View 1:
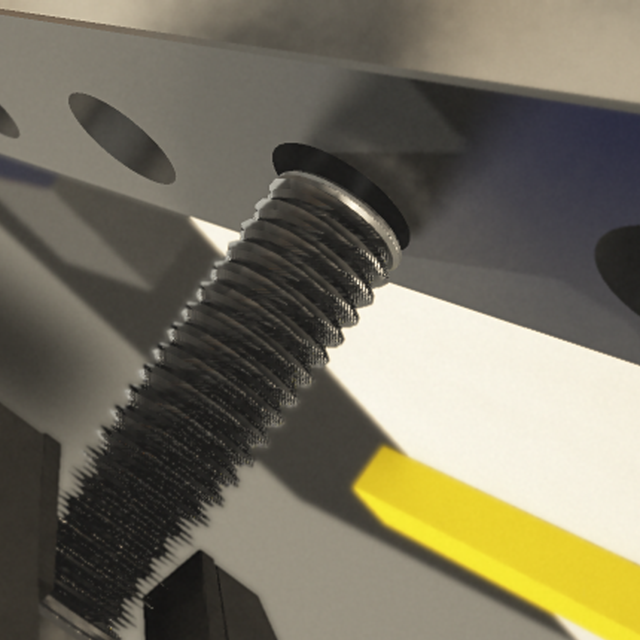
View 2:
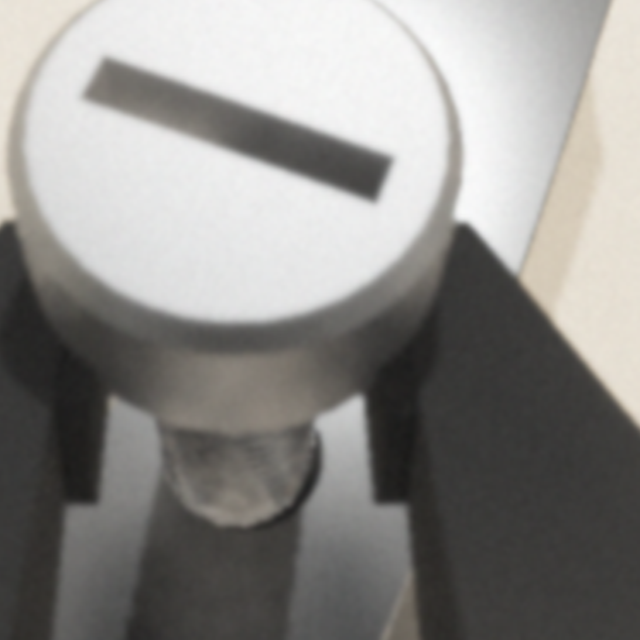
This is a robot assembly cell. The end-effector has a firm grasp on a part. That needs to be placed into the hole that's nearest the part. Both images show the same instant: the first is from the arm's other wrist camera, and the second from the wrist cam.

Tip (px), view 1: [340, 218]
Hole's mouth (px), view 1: [339, 199]
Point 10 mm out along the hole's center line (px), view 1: [283, 277]
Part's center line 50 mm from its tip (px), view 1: [56, 611]
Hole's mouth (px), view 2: [245, 454]
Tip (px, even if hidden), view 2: [235, 455]
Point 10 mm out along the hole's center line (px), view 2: [245, 422]
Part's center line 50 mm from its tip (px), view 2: [235, 237]
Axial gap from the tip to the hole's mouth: 0.0016 m
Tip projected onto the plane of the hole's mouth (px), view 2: [235, 460]
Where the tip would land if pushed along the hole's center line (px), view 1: [349, 205]
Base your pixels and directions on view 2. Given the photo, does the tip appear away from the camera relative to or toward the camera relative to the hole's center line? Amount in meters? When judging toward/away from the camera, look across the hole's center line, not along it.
Toward, 0.0007 m
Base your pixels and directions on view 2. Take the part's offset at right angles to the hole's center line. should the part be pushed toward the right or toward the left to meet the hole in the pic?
toward the right
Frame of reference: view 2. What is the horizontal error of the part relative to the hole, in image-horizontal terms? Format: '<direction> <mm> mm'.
left 1.0 mm
